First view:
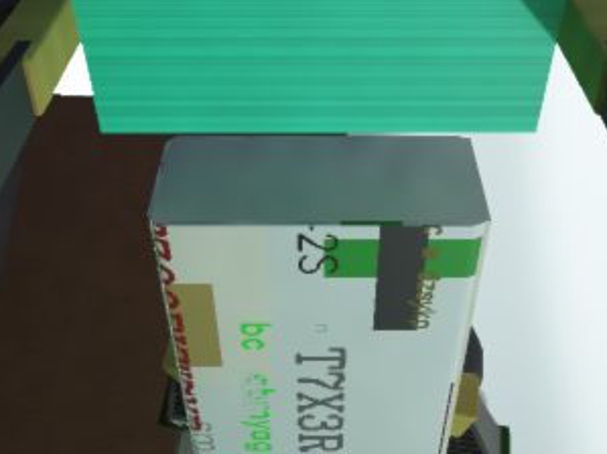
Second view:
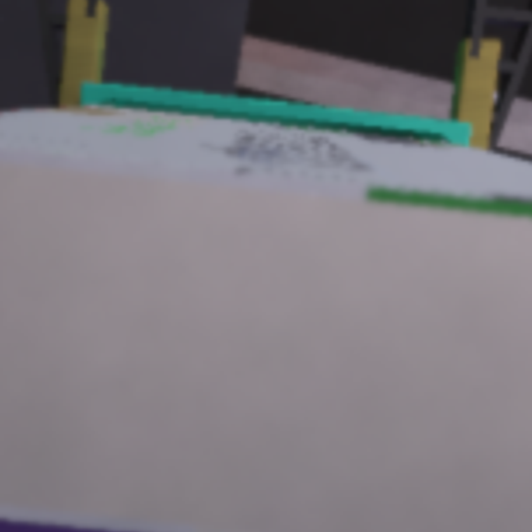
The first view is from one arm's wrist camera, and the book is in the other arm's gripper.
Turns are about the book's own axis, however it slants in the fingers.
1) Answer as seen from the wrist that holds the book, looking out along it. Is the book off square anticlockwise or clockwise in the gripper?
Clockwise
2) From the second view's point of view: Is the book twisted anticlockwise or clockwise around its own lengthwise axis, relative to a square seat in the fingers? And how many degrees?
9° clockwise
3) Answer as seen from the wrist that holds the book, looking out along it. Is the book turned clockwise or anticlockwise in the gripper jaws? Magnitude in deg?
9° clockwise
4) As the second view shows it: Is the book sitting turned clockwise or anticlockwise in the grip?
Clockwise
